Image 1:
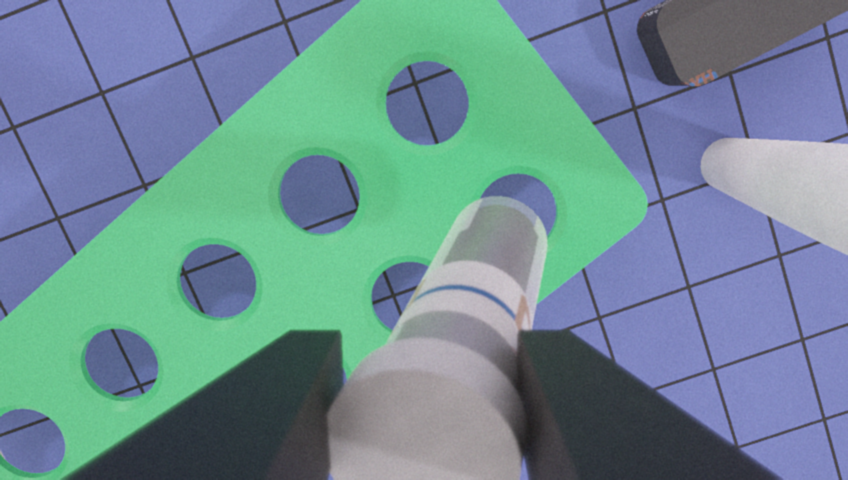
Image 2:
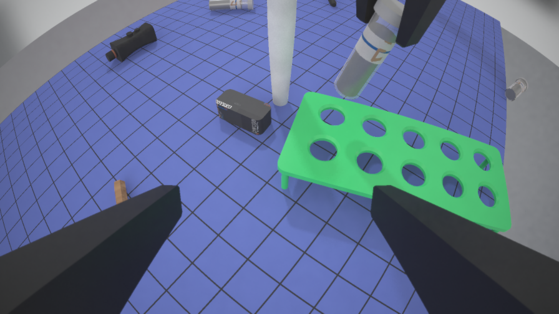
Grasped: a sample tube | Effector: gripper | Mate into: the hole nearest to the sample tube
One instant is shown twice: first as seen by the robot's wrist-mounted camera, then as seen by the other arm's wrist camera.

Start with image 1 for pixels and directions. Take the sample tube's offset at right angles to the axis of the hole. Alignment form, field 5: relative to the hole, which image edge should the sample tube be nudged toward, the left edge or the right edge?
Right edge
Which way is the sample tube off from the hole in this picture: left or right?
left
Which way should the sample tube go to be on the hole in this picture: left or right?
right
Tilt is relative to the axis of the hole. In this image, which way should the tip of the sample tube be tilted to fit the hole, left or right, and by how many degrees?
Left, 12 degrees
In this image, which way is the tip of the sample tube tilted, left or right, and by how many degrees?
Right, 12 degrees
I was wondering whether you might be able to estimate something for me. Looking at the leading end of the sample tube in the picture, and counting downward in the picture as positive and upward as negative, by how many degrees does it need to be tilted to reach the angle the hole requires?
+9°
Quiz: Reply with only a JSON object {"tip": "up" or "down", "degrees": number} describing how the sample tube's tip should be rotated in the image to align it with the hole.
{"tip": "down", "degrees": 9}
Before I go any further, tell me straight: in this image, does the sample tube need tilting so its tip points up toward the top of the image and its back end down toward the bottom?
No
